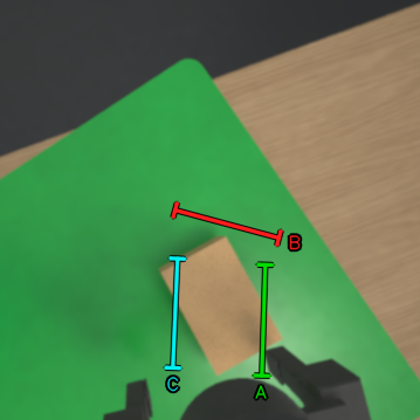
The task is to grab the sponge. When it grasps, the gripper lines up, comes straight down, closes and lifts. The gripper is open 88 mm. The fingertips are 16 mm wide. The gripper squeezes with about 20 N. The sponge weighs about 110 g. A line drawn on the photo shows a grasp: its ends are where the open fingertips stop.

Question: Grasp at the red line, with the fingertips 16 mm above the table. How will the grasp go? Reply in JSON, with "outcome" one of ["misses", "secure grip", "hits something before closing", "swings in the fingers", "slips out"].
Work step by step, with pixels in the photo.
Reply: Open fingertips: (175, 210) and (278, 237)
Way in: clear.
Between the pads: nothing. They close 3 mm to the side of it.
Answer: {"outcome": "misses"}
